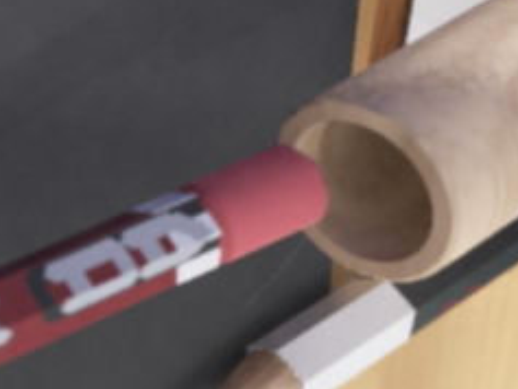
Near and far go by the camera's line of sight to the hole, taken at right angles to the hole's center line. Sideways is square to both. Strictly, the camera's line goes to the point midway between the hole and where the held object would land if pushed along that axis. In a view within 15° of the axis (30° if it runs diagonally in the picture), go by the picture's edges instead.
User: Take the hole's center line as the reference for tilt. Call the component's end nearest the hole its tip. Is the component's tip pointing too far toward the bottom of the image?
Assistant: Yes
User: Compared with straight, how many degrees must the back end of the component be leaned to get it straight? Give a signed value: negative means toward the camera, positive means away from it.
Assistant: -6.6°
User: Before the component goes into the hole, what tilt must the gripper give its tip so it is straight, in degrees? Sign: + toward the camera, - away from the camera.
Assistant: -6.6°
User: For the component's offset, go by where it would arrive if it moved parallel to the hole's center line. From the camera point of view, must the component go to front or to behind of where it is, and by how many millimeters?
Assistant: To front, 2.1 mm
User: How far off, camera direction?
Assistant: 2.1 mm too far from the camera.
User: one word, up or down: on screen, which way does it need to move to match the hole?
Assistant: down
